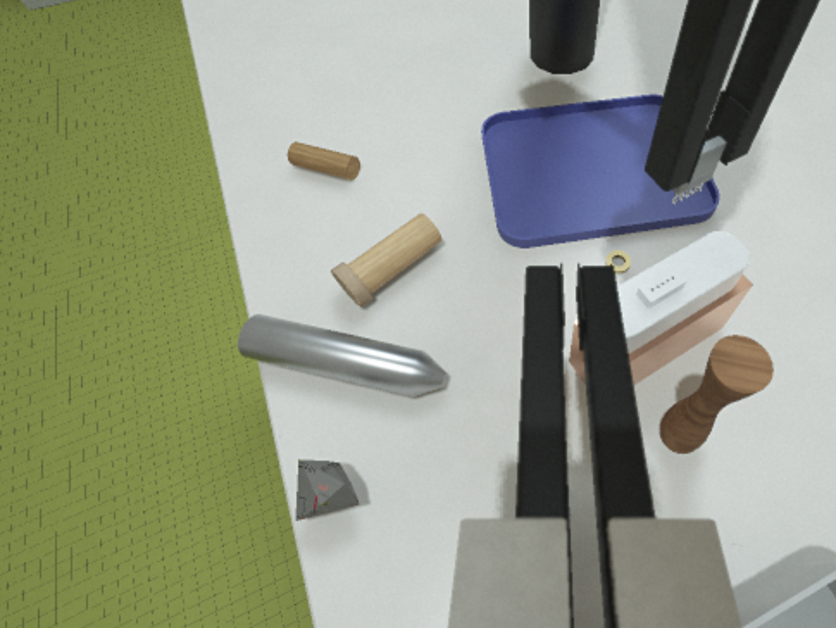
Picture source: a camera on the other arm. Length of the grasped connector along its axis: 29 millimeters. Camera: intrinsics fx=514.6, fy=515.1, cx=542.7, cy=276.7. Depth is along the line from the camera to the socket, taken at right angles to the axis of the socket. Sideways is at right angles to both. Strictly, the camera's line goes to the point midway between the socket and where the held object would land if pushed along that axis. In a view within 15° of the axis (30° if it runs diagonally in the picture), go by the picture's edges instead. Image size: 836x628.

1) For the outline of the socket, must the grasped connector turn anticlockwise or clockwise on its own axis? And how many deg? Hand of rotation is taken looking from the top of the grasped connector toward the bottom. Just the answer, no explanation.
anticlockwise, 1°

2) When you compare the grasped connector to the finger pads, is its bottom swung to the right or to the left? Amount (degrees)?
0°

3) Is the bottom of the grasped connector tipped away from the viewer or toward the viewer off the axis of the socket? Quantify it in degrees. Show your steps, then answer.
Bottom at (686, 196)
20 mm back along its center line: (698, 163)
If it were straight, that would be at (698, 164)
The difference has a component of 1.2 px away from the viewer
At about 1.79 px/mm, that's 1.2 / 1.79 = 0.7 mm
Its top leans asin(0.7 / 20) = 2° that way, so its bottom points toward the viewer
Answer: toward, 2°

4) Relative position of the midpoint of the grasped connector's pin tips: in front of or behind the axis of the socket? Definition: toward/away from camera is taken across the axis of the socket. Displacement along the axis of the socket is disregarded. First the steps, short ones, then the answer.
Bottom at (686, 196), socket at (662, 283)
Gap along the axis ≈ 63.9 mm
Pushed straight in, it lands at (657, 273)
Its miss has a component of 7.3 px away from the viewer
Scale that way ≈ 1.55 px/mm
Offset = 7.3 / 1.55 = 4.7 mm
Answer: behind

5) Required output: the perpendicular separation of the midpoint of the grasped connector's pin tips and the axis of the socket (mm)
6.6 mm
